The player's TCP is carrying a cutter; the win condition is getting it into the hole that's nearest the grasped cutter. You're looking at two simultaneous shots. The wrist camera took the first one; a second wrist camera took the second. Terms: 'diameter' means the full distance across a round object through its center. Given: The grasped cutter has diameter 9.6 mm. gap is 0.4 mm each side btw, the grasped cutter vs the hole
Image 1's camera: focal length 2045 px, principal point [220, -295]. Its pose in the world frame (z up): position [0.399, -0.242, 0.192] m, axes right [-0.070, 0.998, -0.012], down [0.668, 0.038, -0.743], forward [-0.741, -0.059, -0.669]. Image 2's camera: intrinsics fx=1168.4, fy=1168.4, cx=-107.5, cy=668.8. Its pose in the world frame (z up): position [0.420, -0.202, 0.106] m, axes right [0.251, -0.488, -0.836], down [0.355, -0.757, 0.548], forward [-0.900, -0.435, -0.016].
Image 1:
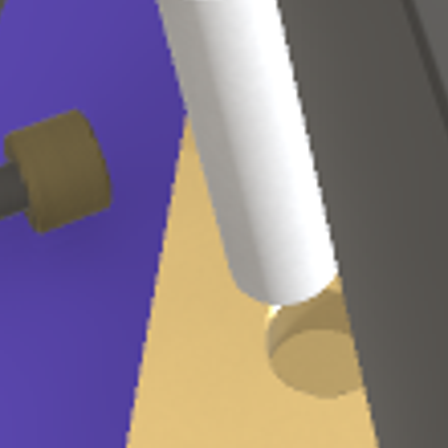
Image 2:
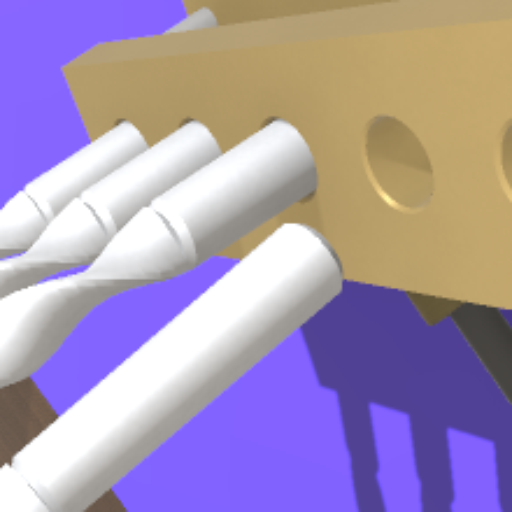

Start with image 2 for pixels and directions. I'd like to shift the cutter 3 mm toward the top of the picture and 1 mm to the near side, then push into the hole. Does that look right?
Not yet. Swing the cutter's tail end 8° toward the top of the picture and 4° to the near side, pivoting on its leading end. Then make that move, and guide it straight in.
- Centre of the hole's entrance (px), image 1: [324, 338]
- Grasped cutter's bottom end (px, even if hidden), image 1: [286, 262]
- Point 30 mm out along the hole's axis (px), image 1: [333, 133]
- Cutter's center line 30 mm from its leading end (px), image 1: [231, 30]
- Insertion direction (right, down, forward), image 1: [0.01, 0.74, 0.67]
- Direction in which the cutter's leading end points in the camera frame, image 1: [0.16, 0.75, 0.64]
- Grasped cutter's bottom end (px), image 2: [317, 253]
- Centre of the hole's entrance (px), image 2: [395, 165]
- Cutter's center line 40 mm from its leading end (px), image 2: [34, 496]
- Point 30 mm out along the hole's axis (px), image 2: [163, 317]
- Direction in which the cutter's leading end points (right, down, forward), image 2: [0.76, -0.65, -0.07]
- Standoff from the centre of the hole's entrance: 11 mm
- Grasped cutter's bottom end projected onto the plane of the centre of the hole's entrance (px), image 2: [405, 196]
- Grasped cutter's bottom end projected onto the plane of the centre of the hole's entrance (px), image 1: [284, 335]
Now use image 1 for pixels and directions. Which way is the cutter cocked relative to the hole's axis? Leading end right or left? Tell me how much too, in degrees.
Right, 9°
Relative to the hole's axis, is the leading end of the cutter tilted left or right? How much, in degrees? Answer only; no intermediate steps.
Right, 9°
